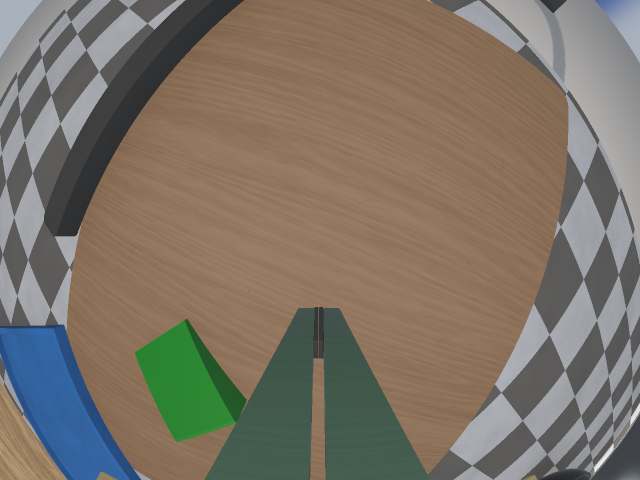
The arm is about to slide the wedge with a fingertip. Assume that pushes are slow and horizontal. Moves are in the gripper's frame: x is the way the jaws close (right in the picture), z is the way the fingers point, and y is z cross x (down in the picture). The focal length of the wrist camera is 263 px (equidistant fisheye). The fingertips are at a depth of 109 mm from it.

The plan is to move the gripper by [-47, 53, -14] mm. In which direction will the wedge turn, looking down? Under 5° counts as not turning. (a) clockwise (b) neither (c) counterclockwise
a

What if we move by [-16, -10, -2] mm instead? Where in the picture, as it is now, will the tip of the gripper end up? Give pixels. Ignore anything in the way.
[278, 296]

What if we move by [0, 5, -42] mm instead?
[318, 399]
